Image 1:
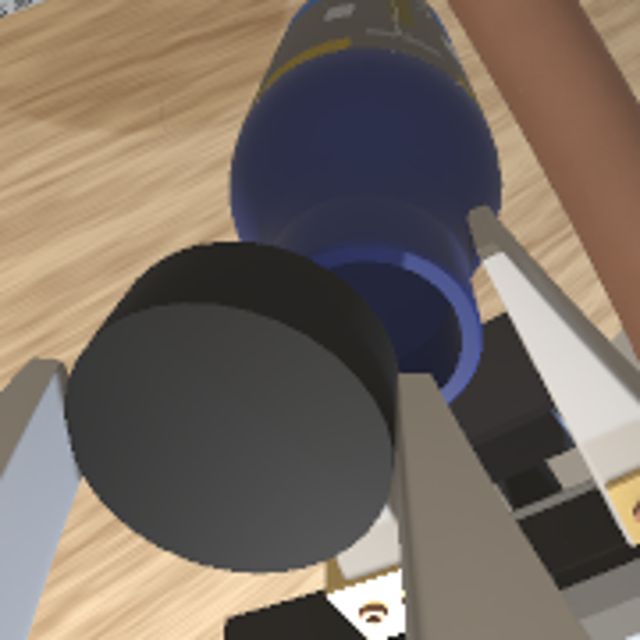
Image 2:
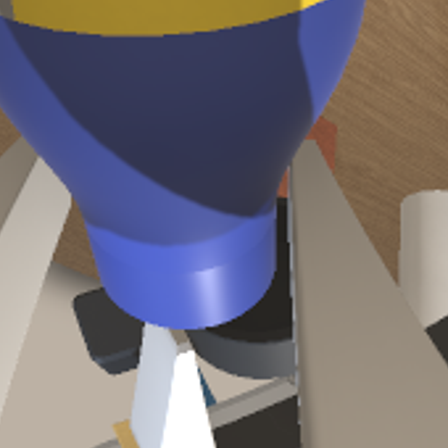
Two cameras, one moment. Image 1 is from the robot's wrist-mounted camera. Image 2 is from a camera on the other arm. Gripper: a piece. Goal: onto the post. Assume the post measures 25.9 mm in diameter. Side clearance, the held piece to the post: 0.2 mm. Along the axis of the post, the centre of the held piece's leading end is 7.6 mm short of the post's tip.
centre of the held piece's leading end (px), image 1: [251, 376]
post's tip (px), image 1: [367, 345]
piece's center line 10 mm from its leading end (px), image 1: [230, 433]
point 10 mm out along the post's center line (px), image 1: [368, 400]
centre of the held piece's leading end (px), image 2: [257, 262]
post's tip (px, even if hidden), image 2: [186, 259]
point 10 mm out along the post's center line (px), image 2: [192, 299]
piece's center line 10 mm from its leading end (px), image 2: [261, 294]
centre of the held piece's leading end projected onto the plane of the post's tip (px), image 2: [256, 231]
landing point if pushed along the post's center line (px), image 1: [258, 336]
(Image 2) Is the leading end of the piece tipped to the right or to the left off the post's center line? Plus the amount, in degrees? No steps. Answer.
4° left
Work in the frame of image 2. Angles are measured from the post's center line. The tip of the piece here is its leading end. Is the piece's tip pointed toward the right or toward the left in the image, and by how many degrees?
Toward the left, 4°
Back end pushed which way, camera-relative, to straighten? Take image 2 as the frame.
Toward the camera.
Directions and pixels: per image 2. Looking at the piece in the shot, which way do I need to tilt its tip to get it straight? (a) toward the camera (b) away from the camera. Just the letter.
b
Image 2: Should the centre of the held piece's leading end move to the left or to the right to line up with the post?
left
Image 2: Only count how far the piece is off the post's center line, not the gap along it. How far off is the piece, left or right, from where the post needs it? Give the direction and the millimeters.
11 mm right
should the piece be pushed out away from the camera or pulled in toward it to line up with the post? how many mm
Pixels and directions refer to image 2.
pulled in toward the camera, 5 mm
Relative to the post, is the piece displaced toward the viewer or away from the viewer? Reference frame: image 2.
Away from the viewer
